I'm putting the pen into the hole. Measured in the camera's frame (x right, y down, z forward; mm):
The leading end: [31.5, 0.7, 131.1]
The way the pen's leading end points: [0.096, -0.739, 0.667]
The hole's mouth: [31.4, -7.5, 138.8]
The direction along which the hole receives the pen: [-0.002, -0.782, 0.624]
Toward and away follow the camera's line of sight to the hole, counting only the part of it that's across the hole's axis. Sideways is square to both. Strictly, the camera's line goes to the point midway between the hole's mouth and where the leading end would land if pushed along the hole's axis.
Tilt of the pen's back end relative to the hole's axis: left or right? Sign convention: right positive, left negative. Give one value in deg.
-4
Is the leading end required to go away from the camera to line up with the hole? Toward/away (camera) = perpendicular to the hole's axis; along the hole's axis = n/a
Yes
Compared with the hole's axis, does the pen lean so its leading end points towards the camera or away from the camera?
Away
